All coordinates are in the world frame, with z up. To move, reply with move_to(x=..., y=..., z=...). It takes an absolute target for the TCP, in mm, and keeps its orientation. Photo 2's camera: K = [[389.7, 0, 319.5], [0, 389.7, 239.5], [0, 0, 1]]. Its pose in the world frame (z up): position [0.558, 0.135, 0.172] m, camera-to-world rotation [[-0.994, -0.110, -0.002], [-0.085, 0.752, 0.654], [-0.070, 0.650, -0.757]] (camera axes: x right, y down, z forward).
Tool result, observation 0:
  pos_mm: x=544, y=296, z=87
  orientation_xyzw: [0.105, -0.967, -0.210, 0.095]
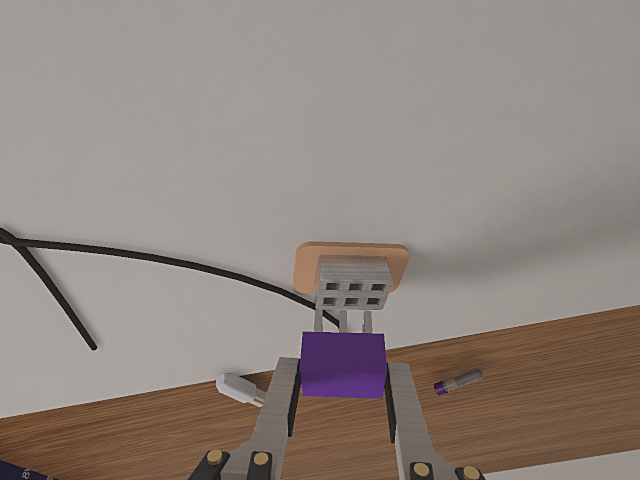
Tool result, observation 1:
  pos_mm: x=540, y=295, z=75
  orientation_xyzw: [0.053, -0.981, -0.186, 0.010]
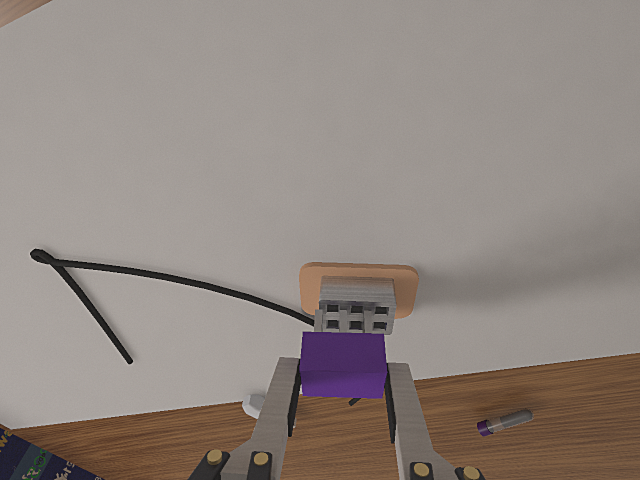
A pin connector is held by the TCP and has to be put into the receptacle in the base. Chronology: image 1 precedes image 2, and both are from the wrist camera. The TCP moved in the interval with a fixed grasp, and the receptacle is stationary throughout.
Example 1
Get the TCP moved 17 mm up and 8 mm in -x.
move_to(x=532, y=295, z=92)

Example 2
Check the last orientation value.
[0.053, -0.981, -0.186, 0.010]

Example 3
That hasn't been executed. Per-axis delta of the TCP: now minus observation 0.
x=-4, y=-1, z=-12

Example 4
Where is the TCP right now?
x=540, y=295, z=75
